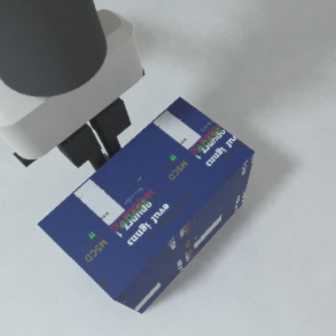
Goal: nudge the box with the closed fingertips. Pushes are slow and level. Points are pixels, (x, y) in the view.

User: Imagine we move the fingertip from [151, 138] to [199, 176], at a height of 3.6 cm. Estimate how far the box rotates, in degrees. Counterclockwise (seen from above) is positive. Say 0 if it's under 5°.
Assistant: -27
